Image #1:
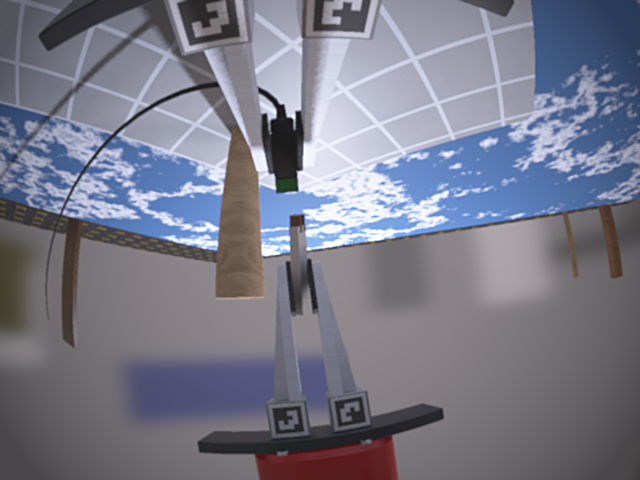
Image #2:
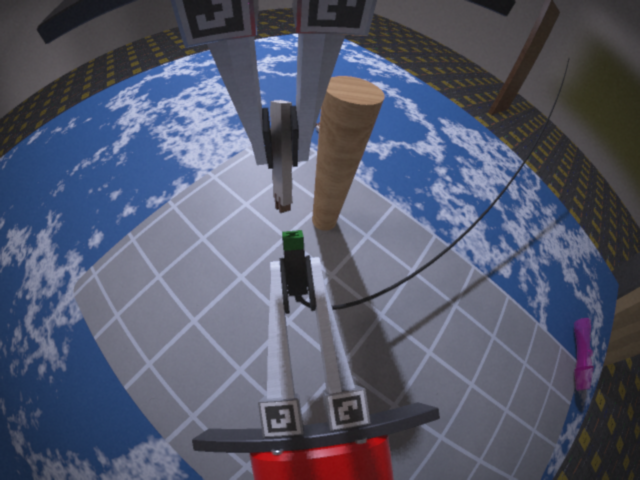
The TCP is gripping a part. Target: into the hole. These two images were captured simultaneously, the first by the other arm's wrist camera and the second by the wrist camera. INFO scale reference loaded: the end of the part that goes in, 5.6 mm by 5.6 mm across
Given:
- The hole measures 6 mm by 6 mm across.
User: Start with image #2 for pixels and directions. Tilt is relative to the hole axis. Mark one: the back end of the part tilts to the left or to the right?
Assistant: right
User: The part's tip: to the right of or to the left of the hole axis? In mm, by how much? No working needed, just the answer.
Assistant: 3.4 mm left
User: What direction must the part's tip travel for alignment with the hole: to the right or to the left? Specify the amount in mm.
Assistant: 3.4 mm right
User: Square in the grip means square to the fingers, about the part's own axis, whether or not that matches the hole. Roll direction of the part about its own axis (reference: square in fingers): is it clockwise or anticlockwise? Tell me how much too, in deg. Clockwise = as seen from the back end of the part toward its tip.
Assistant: Hard to tell from this view: somewhere between 21° anticlockwise and 61° anticlockwise. I'd look again from closer, or from another side.
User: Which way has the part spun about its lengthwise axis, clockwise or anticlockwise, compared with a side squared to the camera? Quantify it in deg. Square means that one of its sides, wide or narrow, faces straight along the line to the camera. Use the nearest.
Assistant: Can't tell exactly from this view: probably between 5° anticlockwise and 45° anticlockwise. I'd look again from closer, or from another side.
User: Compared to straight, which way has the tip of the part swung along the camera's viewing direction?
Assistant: Away from the camera
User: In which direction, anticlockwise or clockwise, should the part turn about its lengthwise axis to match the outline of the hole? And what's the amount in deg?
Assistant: Can't tell exactly from this view: probably between 39° clockwise and 1° anticlockwise. A closer look or another angle would help.
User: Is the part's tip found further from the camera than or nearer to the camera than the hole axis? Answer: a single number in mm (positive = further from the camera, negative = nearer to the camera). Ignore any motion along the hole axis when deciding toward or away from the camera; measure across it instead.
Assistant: -0.1
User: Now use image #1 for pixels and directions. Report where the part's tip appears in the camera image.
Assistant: [297, 214]
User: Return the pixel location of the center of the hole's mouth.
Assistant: [287, 189]
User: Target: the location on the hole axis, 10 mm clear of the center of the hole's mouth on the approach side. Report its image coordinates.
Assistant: [289, 210]
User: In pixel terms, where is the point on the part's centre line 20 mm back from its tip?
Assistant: [299, 255]
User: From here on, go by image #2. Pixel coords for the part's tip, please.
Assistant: [283, 209]
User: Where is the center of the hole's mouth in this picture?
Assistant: [292, 234]
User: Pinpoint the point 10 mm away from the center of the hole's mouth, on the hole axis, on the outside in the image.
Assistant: [290, 214]
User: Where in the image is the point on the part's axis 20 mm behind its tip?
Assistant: [281, 169]
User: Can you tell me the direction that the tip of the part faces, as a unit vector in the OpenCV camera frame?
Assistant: [-0.04, 0.81, 0.59]
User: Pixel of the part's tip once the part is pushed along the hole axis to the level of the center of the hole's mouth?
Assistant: [285, 234]
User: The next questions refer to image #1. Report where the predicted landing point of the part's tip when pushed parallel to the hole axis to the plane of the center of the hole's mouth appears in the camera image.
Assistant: [294, 189]
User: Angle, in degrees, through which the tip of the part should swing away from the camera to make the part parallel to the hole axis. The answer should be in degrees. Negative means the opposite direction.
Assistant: -15
